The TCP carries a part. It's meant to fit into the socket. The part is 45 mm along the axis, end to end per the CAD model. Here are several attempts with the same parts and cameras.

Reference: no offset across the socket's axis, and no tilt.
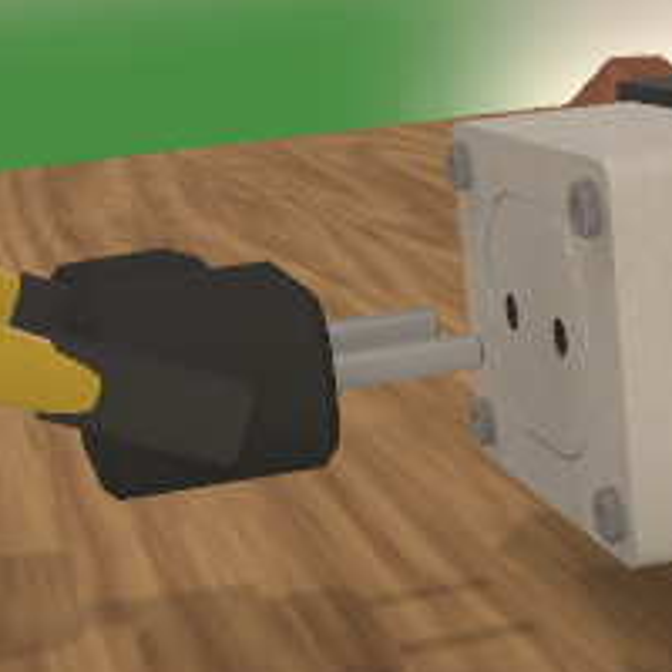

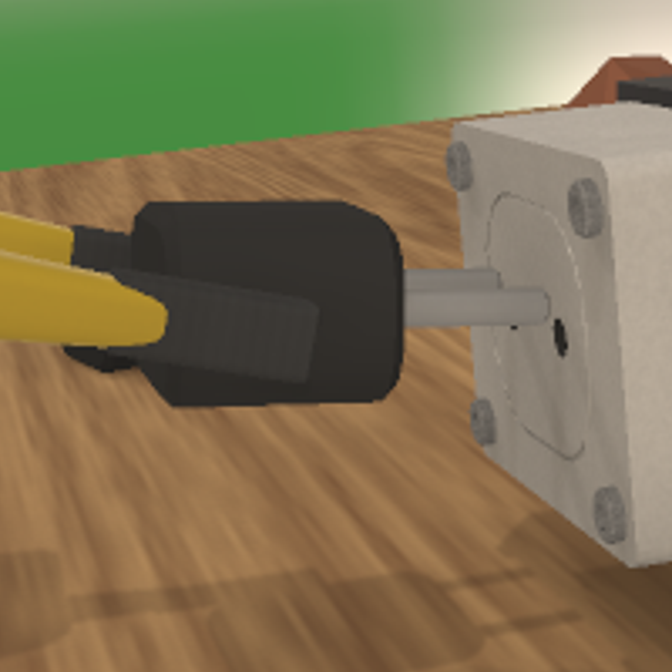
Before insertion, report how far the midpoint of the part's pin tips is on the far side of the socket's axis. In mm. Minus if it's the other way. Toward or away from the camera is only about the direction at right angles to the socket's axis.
-1

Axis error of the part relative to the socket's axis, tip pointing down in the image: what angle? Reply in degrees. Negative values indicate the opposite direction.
6.9

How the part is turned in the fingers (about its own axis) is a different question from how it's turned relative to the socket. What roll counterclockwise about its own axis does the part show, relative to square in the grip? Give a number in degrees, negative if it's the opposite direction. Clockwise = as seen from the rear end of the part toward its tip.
0.0

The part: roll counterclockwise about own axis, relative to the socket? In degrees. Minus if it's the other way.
1.0
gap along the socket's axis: 2 mm

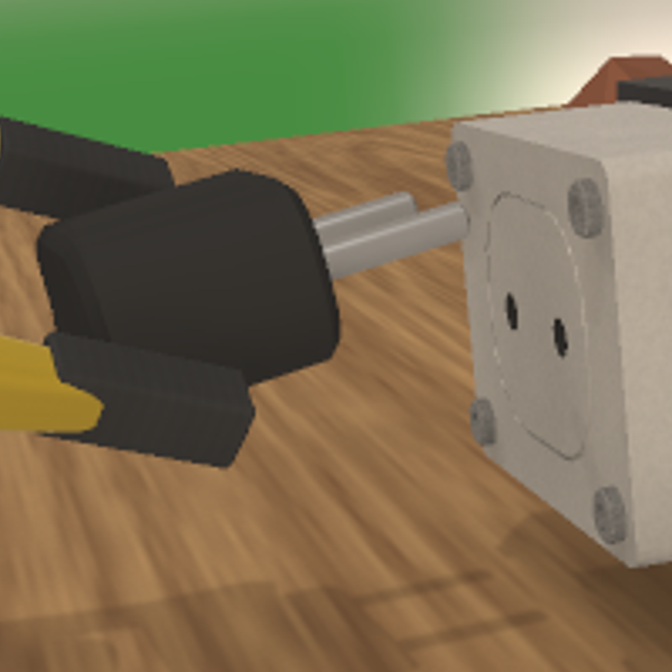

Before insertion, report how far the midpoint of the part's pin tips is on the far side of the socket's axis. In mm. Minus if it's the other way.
-3

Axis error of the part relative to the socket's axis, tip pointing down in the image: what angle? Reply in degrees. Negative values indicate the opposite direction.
-9.4

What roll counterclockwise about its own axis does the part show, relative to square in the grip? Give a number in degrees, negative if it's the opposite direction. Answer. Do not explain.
26.3

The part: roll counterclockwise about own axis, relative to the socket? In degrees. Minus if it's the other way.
1.5
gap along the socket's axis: 11 mm

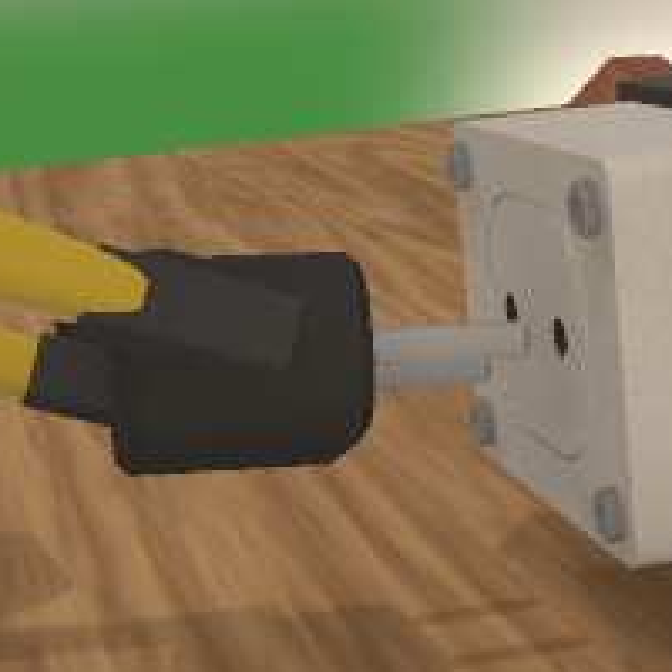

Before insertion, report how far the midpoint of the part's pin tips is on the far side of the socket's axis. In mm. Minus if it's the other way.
-9

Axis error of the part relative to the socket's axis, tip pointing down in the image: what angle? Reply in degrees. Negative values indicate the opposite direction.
5.6

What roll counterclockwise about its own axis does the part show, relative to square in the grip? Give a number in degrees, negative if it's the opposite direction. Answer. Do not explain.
-0.6

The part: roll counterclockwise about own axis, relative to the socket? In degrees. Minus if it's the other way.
20.3
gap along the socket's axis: 7 mm

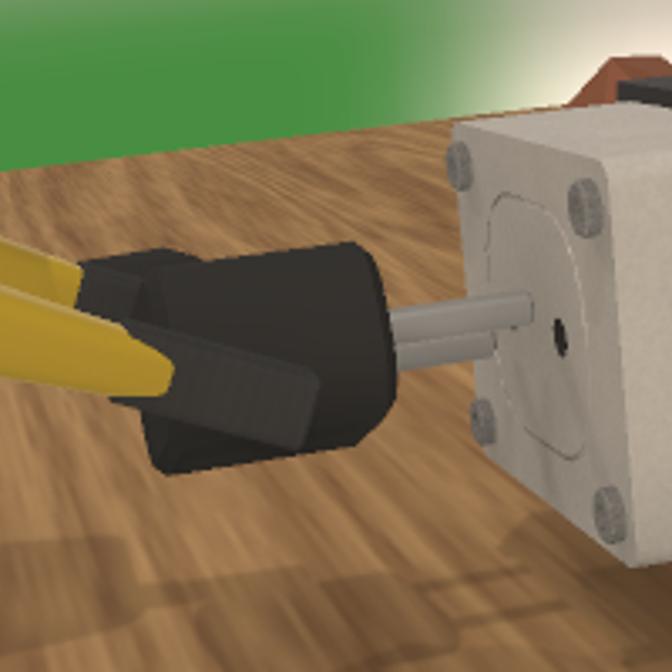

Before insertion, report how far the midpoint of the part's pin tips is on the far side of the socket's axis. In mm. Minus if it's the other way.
4

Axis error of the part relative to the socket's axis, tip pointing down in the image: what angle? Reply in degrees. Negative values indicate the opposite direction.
0.0

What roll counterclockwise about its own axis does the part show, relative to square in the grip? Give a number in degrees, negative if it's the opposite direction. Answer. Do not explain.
22.2

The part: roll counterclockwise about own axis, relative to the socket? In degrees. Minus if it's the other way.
22.2
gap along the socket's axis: 2 mm

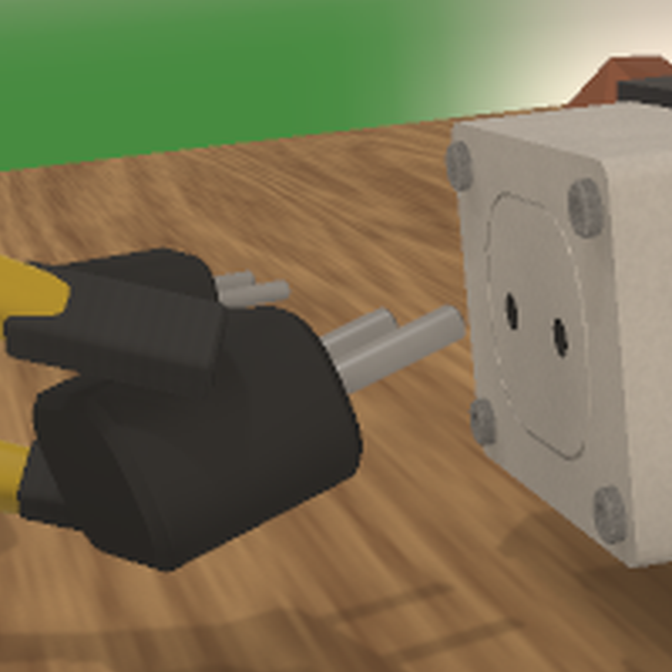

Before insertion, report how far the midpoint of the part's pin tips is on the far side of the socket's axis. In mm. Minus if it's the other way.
1

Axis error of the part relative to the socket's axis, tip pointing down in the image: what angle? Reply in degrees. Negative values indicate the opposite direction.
-16.6

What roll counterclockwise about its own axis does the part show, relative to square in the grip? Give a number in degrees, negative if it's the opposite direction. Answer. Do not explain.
-31.5

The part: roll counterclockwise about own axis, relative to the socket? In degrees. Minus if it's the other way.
7.1
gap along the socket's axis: 14 mm

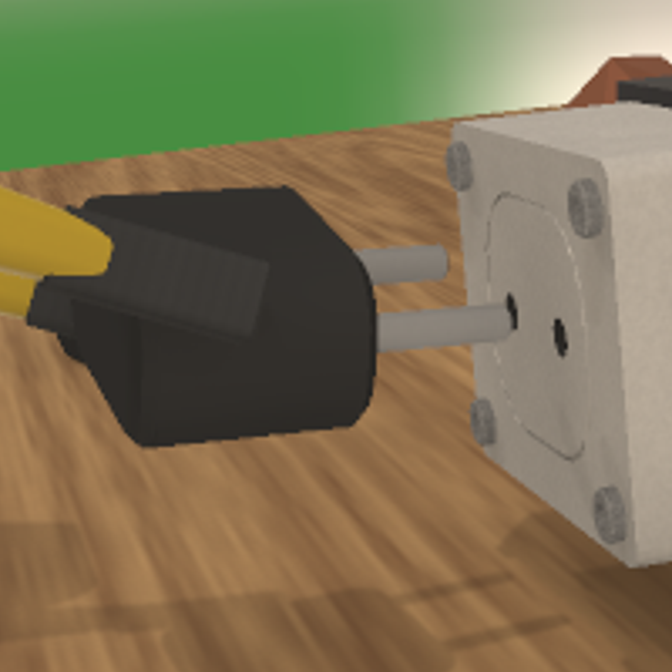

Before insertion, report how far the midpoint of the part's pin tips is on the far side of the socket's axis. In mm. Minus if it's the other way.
-2

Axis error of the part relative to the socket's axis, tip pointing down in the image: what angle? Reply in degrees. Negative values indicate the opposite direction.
3.2

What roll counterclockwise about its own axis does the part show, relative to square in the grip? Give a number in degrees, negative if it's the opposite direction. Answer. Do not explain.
-28.6

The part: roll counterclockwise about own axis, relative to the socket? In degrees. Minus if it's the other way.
-14.5
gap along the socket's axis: 7 mm
